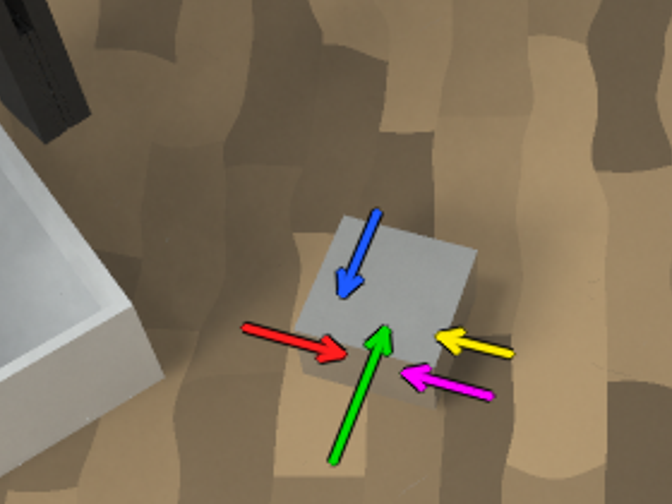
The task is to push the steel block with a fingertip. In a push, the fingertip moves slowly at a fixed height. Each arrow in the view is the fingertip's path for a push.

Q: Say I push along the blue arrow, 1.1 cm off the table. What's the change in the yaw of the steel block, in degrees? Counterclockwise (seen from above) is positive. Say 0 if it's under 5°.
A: 37
